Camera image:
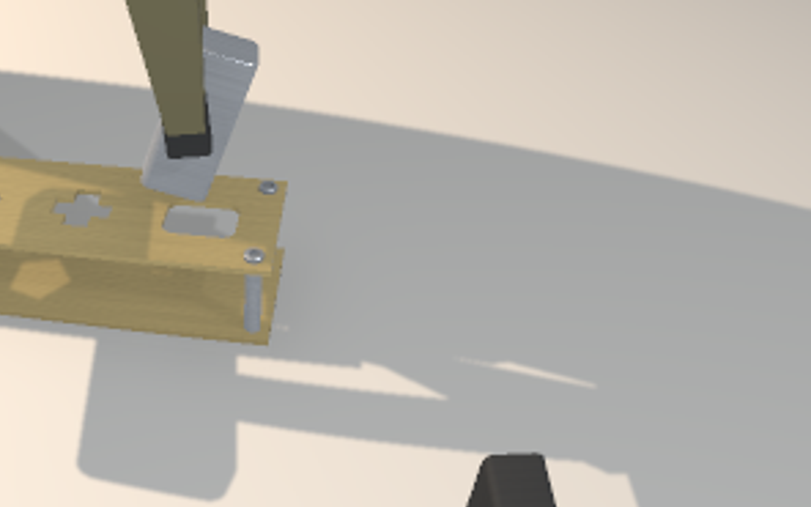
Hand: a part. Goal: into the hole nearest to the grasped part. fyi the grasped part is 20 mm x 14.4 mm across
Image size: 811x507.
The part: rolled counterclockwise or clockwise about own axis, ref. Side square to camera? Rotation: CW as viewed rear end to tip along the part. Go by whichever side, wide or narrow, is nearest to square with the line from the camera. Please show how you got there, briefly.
Across its tip, its midline runs from (142, 171) to (206, 189)
Square to the camera, that would run from (142, 169) to (205, 192)
So it's rolled about 8° counterclockwise
So: Counterclockwise
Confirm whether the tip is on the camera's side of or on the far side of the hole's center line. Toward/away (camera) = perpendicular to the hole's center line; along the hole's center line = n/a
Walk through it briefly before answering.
Tip at (174, 180), hole at (201, 218)
Gap along the axis ≈ 11.1 mm
Pushed straight in, it lands at (175, 210)
Its miss has a component of 8.9 px away from the camera
Scale that way ≈ 1.97 px/mm
Offset = 8.9 / 1.97 = 4.5 mm
So: Far side
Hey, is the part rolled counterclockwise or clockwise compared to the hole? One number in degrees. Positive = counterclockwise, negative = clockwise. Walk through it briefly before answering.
Across its tip, its midline runs from (142, 171) to (206, 189)
Matched to the hole, that would run from (142, 169) to (205, 192)
So it's rolled about 8° counterclockwise
So: 8
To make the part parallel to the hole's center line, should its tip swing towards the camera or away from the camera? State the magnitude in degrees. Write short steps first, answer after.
If it were straight, the part would be seen about 56° from end-on
It's seen about 54° from end-on
Its rear end leans 56 - 54 = 2° towards the camera, so its tip points away from the camera
So: 2 deg towards
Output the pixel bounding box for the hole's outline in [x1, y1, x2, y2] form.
[159, 199, 241, 239]
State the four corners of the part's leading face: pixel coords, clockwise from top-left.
(144, 158), (207, 175), (205, 204), (139, 186)
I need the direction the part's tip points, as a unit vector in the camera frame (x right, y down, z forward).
[-0.31, 0.74, 0.60]
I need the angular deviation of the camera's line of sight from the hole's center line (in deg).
53
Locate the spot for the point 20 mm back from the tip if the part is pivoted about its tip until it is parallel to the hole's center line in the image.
(172, 123)
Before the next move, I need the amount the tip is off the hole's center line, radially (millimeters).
8.9
